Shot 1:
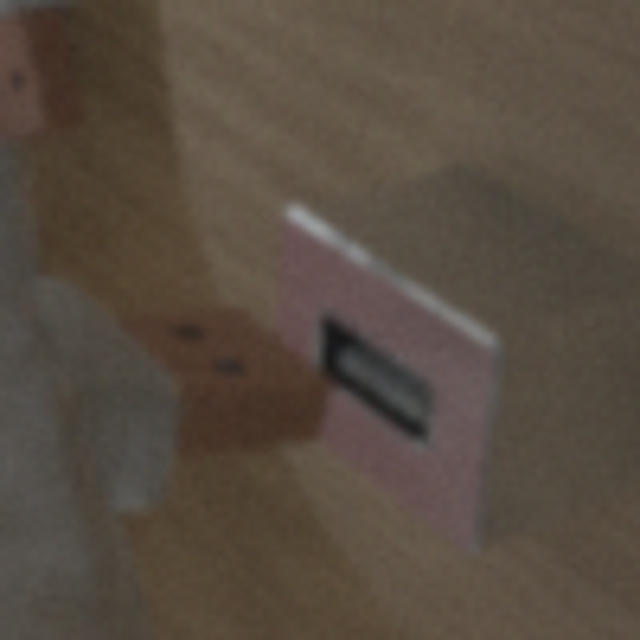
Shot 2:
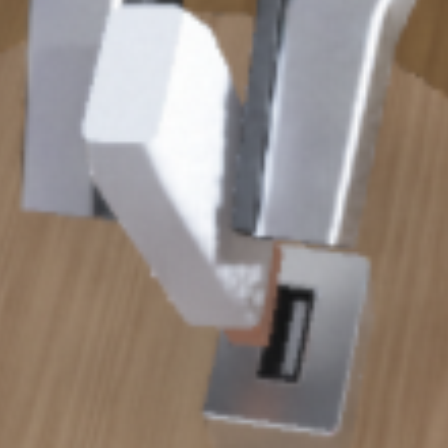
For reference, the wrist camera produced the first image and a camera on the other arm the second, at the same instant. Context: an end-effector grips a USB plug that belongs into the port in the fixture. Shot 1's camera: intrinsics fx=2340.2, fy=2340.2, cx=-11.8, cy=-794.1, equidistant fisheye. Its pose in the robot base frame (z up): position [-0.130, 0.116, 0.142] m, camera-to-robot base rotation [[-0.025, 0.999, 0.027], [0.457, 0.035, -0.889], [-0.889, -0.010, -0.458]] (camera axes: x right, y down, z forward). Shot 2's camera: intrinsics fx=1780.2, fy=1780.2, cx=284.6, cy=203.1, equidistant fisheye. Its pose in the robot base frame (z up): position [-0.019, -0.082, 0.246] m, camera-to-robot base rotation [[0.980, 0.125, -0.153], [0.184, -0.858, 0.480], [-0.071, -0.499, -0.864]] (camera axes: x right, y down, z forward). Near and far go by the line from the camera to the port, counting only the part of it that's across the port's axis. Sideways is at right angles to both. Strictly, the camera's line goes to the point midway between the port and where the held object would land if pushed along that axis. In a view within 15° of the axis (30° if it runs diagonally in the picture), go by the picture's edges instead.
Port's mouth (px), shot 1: (373, 378)
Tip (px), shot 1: (281, 372)
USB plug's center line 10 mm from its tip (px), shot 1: (142, 386)
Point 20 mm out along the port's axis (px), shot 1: (112, 453)
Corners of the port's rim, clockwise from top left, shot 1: (322, 308), (434, 385), (427, 450), (317, 371)
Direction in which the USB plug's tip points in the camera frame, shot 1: [0.91, 0.13, 0.39]
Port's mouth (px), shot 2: (286, 333)
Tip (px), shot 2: (257, 297)
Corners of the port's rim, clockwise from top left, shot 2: (275, 284), (316, 290), (298, 383), (256, 377)
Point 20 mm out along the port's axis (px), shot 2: (274, 254)
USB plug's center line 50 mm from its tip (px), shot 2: (139, 82)
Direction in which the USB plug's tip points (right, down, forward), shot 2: [0.20, 0.44, 0.87]
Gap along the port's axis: 7.9 mm
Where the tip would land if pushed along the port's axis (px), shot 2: (263, 327)
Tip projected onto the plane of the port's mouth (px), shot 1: (380, 342)
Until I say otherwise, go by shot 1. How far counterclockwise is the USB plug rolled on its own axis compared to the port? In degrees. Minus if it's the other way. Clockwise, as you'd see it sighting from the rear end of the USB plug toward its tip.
1
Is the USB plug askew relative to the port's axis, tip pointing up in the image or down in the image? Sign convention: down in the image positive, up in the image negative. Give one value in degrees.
8
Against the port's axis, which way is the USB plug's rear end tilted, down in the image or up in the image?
Up
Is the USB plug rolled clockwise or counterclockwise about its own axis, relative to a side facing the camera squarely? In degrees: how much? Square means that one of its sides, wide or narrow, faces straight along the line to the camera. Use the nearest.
Clockwise, 29°
